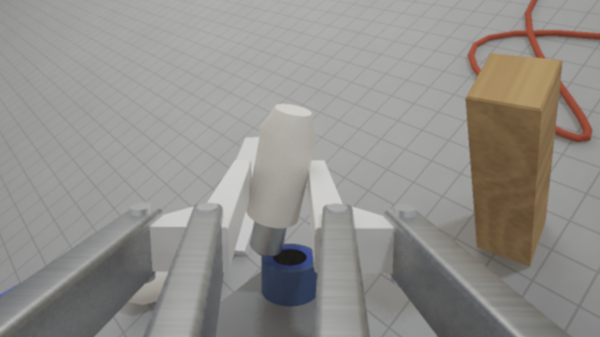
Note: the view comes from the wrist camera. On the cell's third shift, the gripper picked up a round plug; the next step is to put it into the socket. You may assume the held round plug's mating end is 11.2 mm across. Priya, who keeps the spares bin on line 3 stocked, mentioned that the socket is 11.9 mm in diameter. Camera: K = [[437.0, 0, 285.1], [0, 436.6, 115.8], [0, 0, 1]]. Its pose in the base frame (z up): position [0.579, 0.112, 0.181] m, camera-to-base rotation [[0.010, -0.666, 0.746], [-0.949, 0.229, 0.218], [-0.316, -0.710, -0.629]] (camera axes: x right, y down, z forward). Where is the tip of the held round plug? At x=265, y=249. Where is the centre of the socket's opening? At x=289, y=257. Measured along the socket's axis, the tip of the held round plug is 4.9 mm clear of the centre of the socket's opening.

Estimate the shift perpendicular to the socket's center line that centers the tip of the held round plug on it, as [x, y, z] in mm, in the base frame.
[3.7, -7.2, -4.6]
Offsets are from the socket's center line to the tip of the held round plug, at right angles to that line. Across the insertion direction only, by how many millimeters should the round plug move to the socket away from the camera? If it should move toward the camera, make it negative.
+4.0 mm
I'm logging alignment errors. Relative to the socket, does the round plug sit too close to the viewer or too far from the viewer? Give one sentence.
It sits too close to the viewer.
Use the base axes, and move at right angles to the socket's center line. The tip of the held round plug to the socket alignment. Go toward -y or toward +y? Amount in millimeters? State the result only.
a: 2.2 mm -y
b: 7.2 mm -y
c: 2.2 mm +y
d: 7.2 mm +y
b
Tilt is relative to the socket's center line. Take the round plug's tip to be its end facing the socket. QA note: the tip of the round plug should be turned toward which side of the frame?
Right
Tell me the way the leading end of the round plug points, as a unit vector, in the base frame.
[-0.42, 0.45, -0.79]
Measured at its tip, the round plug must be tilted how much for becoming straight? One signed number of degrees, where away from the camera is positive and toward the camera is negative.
-6°
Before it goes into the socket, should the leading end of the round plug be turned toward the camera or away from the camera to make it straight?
toward
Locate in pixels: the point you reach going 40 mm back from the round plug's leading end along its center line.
x=287, y=140
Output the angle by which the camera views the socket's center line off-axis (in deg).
62°
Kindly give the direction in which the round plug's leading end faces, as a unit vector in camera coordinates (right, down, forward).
[-0.18, 0.94, 0.28]
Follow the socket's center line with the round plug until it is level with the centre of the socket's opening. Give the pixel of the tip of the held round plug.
x=265, y=263
